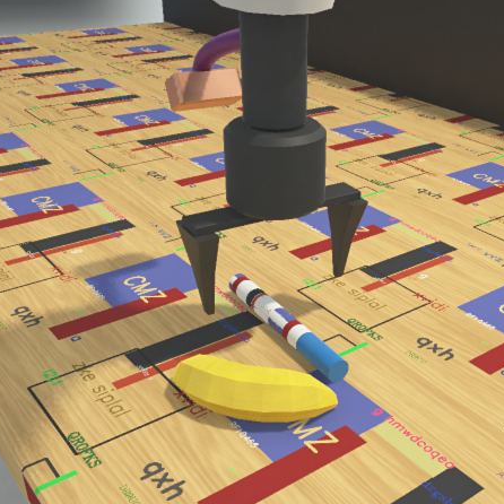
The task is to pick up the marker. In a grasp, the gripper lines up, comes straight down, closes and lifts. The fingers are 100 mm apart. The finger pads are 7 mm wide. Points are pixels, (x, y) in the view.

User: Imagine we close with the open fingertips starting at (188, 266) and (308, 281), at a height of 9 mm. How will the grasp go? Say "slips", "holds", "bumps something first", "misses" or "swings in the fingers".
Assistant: misses
